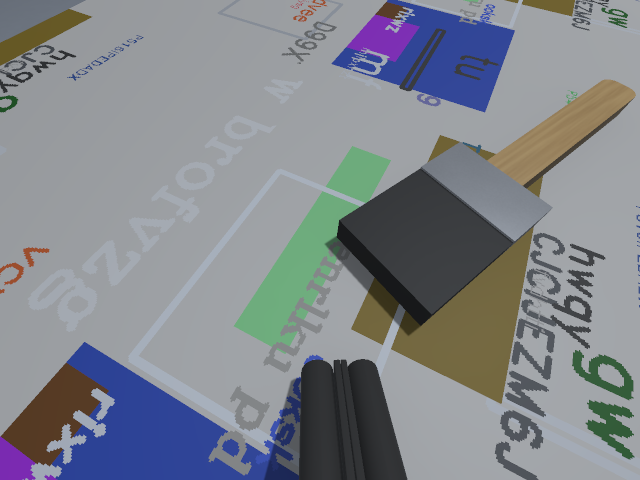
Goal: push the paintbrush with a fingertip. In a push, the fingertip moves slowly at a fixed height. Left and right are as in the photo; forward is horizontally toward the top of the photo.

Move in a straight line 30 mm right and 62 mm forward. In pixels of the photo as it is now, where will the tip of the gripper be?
[408, 213]

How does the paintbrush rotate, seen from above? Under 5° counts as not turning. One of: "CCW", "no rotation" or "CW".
CW
